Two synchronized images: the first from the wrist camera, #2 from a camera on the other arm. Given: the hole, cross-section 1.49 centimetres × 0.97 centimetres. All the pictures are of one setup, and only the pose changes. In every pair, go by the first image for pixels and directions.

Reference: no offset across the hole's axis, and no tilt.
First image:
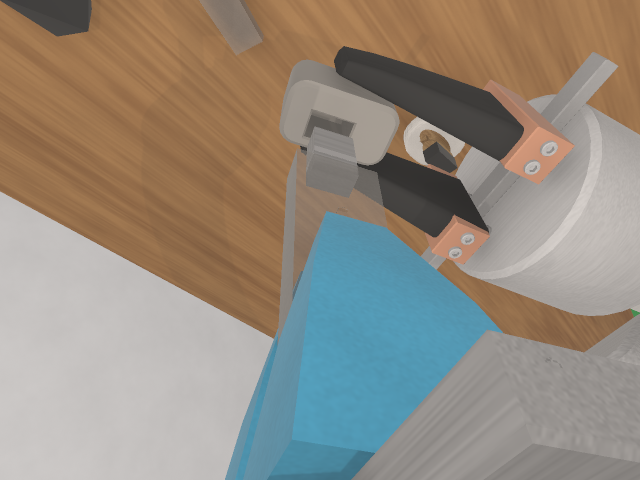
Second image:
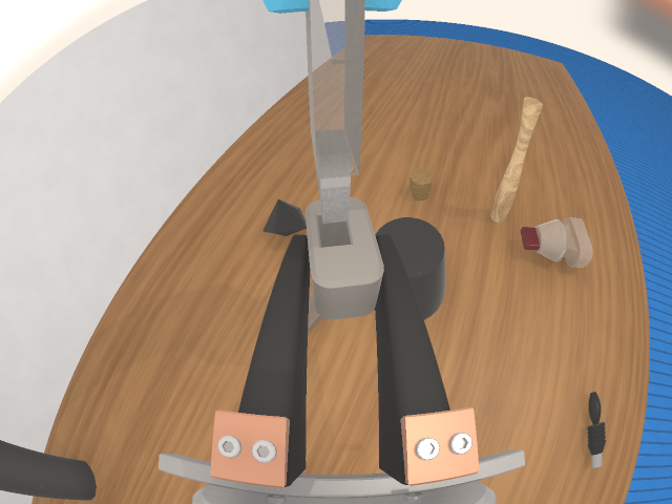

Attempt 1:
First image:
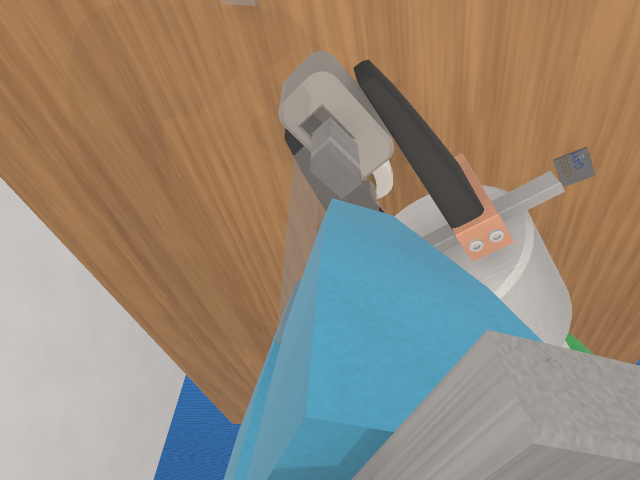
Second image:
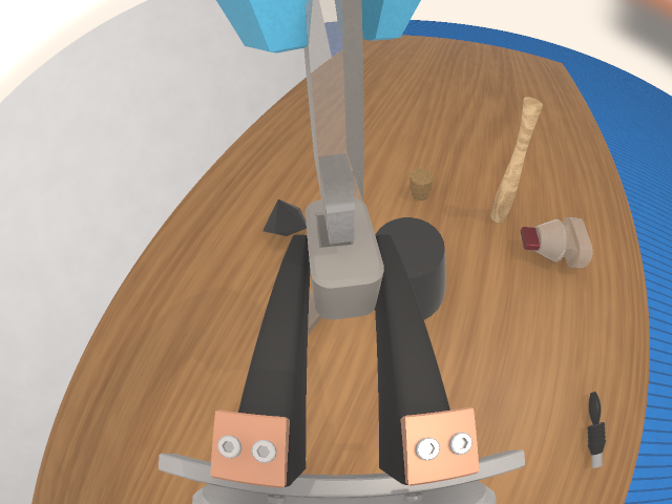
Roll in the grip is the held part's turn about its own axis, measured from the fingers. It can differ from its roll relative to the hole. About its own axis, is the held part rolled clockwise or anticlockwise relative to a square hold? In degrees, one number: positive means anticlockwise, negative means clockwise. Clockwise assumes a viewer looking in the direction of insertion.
-27
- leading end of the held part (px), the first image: [335, 137]
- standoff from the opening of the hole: 2.0 mm

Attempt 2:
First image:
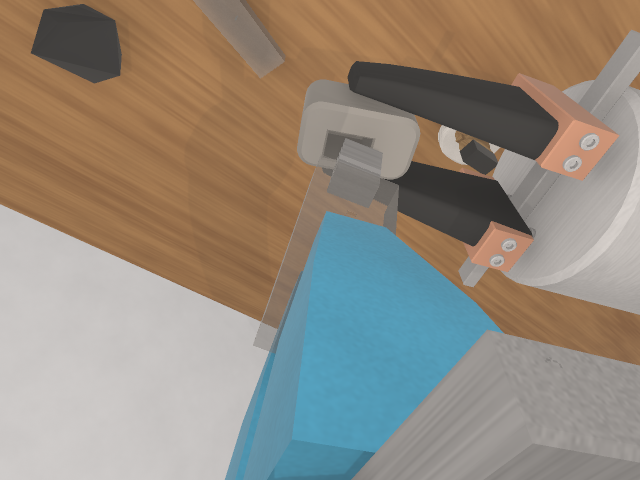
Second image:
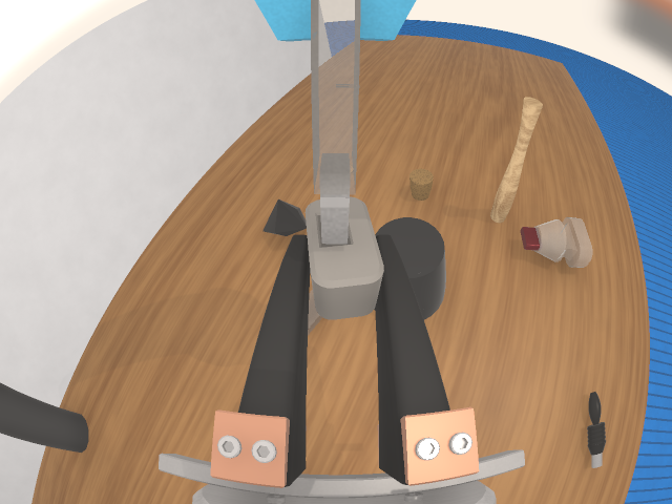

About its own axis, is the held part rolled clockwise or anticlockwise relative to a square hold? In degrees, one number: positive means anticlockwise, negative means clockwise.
0
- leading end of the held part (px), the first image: [359, 155]
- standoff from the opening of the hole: 2.6 mm
